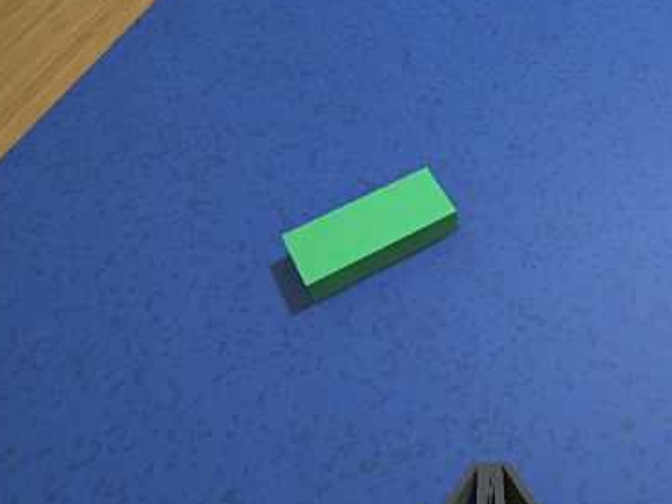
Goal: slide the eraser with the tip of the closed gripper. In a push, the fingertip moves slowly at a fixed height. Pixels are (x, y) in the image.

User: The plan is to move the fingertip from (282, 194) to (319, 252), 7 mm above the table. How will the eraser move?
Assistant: It slides, and turns counterclockwise by about 35° (seen from above).
